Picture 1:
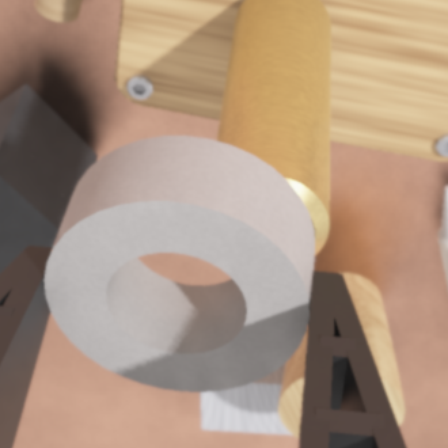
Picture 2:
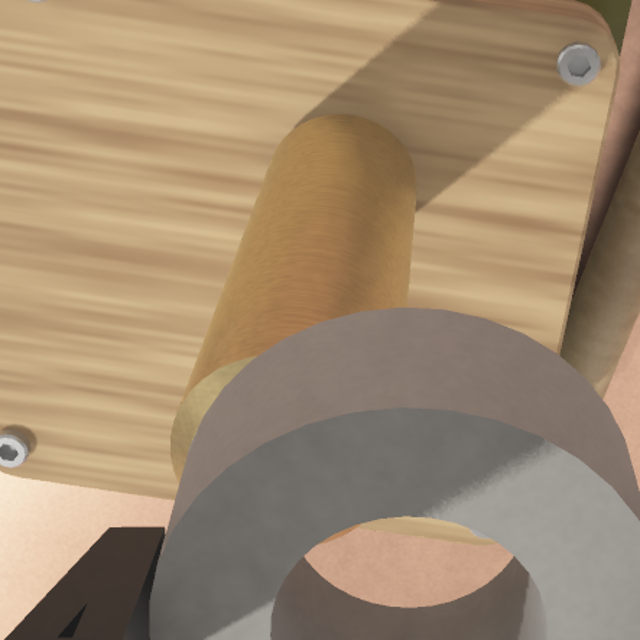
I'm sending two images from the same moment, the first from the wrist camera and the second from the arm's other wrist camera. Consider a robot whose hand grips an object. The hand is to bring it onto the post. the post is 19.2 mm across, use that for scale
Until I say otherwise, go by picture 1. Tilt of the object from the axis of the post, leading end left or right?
Right
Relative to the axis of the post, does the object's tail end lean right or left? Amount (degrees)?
Left, 2 deg
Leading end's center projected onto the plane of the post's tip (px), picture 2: (410, 483)
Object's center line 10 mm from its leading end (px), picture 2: (408, 590)
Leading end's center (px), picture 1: (191, 237)
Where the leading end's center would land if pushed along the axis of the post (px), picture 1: (194, 222)
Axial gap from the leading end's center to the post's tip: 3.4 mm
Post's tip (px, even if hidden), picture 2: (279, 467)
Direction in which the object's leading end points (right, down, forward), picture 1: [0.10, -0.70, 0.71]
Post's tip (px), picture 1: (266, 233)
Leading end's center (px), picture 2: (408, 508)
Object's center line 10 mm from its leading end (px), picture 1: (181, 283)
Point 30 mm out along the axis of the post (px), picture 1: (253, 384)
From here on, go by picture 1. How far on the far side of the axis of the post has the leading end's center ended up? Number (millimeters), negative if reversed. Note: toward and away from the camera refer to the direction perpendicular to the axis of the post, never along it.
-0.4
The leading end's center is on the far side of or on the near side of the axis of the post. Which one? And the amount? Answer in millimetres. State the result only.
Near side, 0.4 mm
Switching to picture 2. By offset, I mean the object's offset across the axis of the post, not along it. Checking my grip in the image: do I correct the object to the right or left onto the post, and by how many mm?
Left, 11.1 mm
